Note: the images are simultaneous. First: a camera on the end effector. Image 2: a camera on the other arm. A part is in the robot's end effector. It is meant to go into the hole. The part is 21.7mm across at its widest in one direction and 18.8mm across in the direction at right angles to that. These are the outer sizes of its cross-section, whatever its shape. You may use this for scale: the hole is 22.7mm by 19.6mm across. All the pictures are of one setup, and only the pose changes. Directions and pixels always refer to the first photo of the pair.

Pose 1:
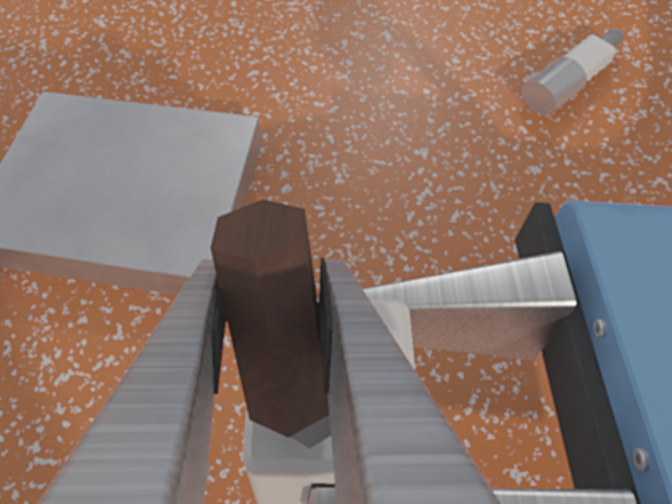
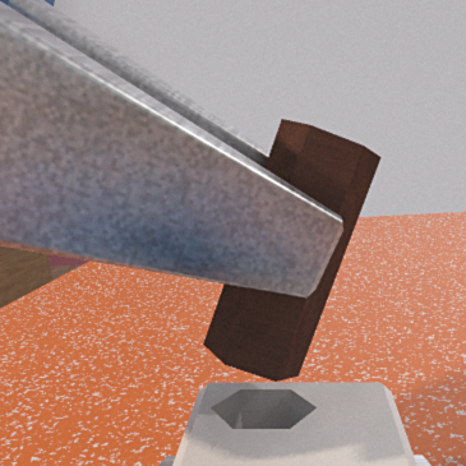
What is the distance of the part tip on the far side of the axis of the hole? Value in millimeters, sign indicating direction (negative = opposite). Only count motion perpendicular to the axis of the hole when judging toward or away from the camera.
-2.2

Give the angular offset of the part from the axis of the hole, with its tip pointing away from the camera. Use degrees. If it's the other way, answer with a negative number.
-21

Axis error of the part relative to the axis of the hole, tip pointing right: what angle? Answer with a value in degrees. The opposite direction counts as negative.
+3

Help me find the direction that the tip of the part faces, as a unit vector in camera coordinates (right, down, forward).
[0.12, 0.89, 0.43]

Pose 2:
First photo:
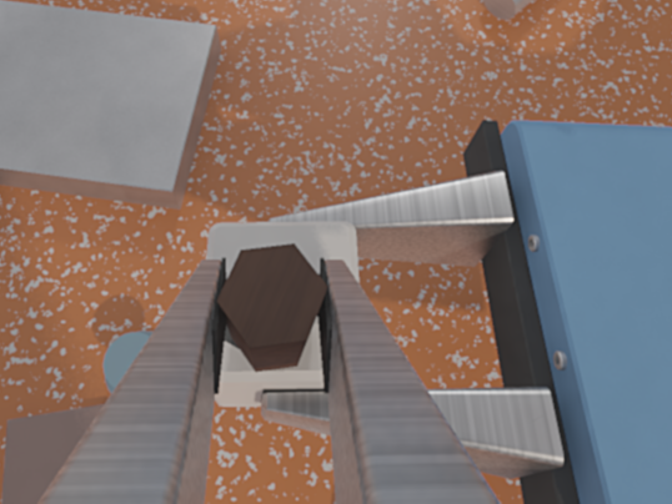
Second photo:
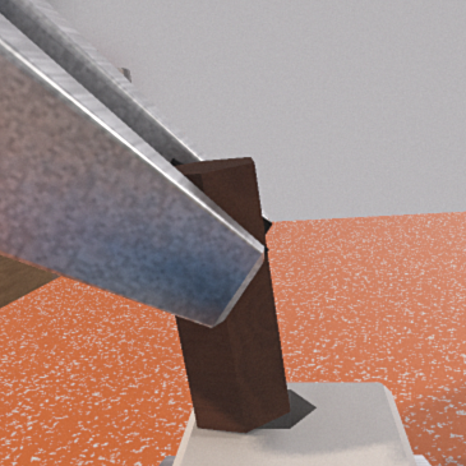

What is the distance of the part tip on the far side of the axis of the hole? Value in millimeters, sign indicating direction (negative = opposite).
-4.7

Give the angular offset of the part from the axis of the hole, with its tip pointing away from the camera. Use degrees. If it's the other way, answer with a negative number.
+8

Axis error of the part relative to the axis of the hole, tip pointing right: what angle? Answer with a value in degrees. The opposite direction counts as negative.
-1

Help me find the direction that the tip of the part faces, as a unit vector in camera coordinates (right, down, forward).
[-0.05, 0.44, 0.90]
